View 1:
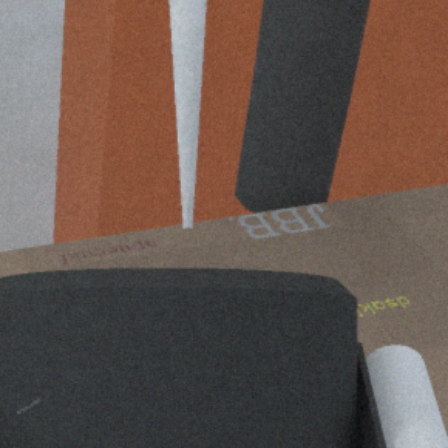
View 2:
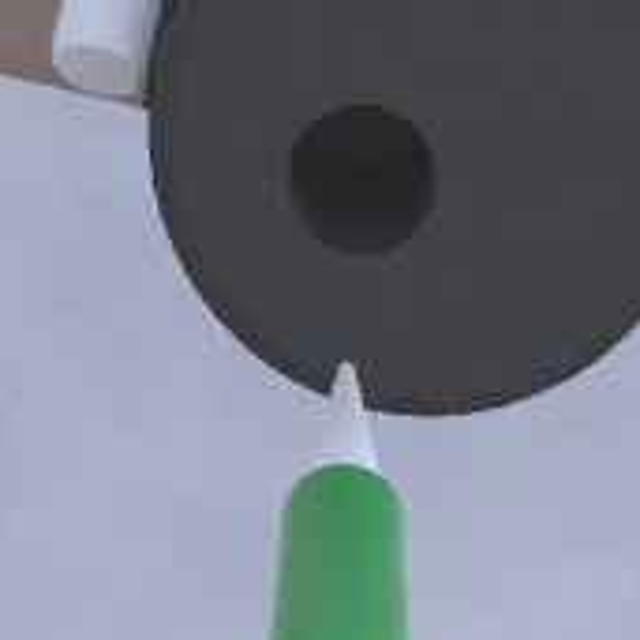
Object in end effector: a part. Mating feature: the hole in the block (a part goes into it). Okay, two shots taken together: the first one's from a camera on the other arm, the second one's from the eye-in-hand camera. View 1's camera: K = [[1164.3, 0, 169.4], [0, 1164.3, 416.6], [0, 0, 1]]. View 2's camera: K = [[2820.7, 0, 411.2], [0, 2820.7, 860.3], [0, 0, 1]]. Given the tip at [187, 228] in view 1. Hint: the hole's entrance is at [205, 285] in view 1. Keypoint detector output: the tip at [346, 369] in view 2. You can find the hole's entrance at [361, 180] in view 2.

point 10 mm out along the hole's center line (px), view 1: [206, 203]
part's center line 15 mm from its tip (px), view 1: [187, 115]
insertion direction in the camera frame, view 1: [0.00, 1.00, 0.04]
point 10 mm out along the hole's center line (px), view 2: [361, 206]
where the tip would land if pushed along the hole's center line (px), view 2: [347, 342]
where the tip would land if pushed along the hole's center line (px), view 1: [187, 292]

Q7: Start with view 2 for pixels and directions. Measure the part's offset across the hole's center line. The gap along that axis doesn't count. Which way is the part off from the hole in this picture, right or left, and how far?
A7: Left, 1.2 mm

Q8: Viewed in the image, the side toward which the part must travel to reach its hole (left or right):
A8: Right

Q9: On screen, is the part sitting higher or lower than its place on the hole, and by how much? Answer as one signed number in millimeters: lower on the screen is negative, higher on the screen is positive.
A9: -13.0 mm

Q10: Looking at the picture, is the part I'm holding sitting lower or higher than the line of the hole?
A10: lower

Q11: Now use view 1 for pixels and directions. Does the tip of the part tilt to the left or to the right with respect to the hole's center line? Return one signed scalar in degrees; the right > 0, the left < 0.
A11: 0.1

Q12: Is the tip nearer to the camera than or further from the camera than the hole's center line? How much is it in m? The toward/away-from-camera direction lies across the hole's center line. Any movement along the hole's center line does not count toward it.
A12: 0.0128 m further

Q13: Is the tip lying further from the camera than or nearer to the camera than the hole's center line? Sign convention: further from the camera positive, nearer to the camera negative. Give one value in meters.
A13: 0.0128
